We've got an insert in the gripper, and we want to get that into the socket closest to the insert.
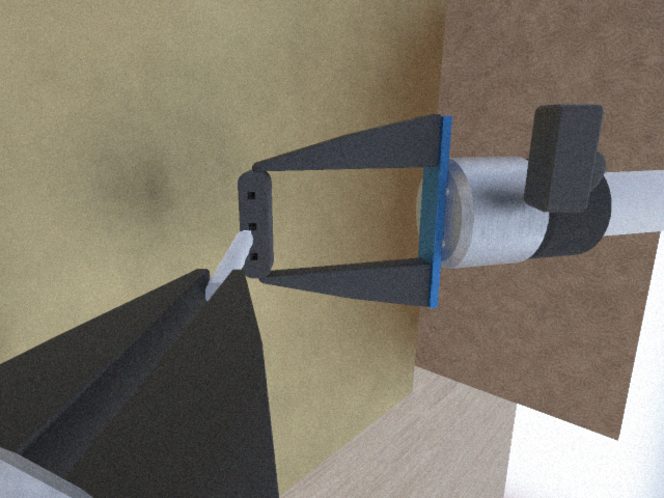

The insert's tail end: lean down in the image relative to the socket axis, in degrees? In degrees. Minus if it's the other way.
-1
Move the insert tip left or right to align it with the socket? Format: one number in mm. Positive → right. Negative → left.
-1
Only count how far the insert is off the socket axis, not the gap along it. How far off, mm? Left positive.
-1 mm
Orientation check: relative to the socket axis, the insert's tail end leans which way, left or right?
right
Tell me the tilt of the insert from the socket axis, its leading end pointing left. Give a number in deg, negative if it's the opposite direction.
4
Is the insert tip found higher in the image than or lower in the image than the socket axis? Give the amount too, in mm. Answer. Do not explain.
higher, 1 mm
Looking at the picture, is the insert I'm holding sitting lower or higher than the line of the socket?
higher
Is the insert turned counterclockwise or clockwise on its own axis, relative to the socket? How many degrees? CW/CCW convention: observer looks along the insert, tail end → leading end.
Can't tell exactly from this view: probably between 19° clockwise and 16° counterclockwise. A closer look or another angle would help.
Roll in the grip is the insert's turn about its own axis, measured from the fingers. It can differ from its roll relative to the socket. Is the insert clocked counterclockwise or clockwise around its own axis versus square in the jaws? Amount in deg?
Can't tell exactly from this view: somewhere between 24° clockwise and 11° counterclockwise. A closer look or another angle would help.
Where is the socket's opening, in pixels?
(252, 226)
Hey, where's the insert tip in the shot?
(247, 234)
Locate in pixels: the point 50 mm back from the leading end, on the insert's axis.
(232, 262)
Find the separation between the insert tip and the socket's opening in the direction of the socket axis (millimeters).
21 mm
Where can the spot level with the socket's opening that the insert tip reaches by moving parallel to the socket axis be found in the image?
(254, 225)
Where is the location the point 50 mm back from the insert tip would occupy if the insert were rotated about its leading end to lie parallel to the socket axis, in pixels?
(223, 264)
